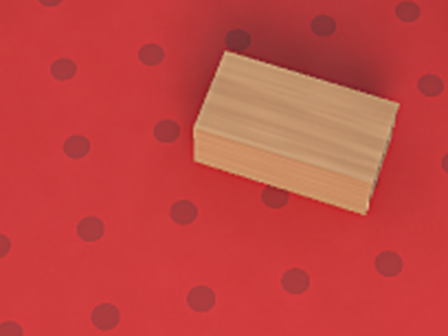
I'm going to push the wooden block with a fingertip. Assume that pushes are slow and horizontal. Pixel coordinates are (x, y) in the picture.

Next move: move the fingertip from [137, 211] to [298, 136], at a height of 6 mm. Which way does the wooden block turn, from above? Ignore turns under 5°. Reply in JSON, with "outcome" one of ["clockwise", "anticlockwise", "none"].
{"outcome": "clockwise"}
